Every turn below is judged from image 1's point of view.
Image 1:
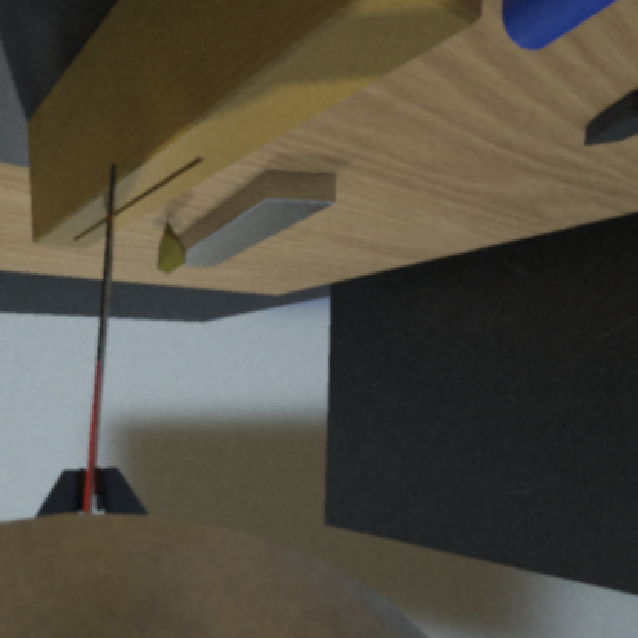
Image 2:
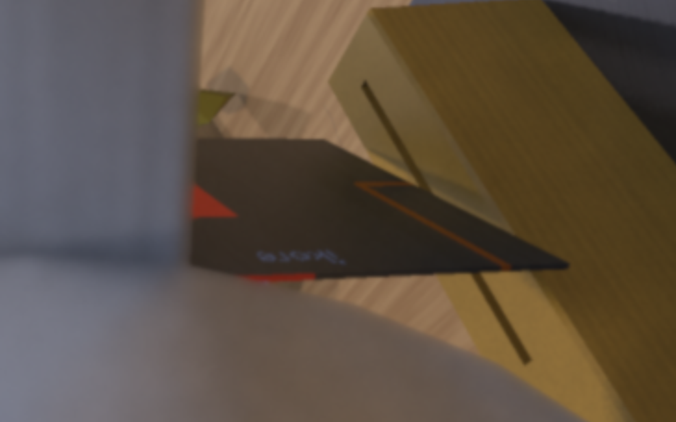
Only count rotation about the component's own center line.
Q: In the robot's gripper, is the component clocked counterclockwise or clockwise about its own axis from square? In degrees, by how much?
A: 2° counterclockwise

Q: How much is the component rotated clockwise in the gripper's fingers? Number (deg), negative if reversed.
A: -2
